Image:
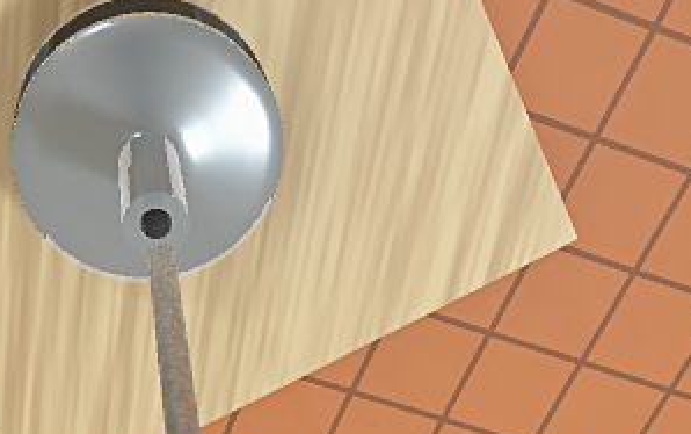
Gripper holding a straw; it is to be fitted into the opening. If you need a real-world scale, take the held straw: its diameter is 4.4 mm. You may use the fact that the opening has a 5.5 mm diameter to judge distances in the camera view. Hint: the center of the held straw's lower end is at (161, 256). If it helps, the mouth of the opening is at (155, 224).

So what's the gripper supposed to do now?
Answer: It's lined up and straight, so guide it straight in.
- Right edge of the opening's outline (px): (171, 221)
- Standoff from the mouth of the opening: 14.2 mm
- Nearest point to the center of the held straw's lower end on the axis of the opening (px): (159, 256)
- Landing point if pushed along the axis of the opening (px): (157, 223)
